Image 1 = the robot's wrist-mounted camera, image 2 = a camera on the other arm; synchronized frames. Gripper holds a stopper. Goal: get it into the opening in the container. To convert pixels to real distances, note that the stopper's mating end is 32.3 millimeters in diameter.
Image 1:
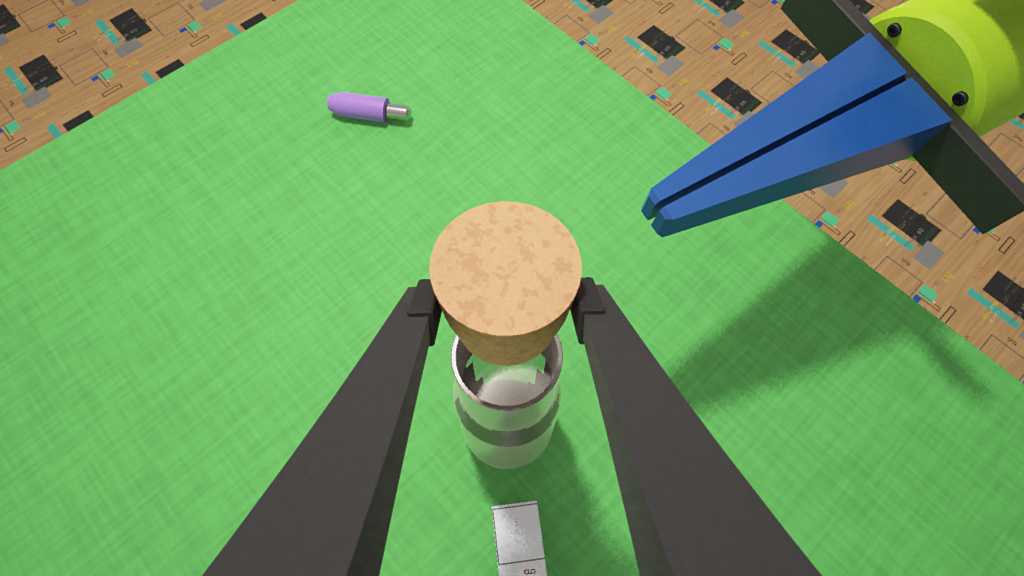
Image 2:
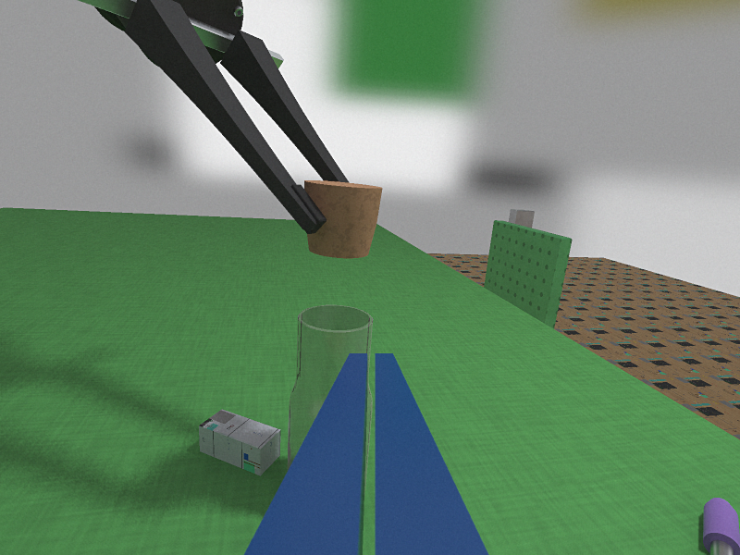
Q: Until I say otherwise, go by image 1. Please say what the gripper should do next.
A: It's lined up and straight, so guide it straight in.
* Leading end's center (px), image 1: (506, 317)
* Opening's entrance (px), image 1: (506, 354)
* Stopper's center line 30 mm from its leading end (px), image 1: (505, 264)
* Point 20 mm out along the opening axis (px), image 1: (506, 332)
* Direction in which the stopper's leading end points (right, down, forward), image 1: [0.00, 0.44, 0.90]
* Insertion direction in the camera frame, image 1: [0.00, 0.42, 0.91]
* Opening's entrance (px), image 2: (335, 316)
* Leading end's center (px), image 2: (338, 251)
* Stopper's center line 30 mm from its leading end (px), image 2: (343, 184)
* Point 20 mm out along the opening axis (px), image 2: (337, 276)
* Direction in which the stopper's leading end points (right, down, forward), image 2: [-0.09, 0.96, 0.27]
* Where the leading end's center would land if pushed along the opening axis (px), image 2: (335, 316)
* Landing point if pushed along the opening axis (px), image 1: (506, 355)
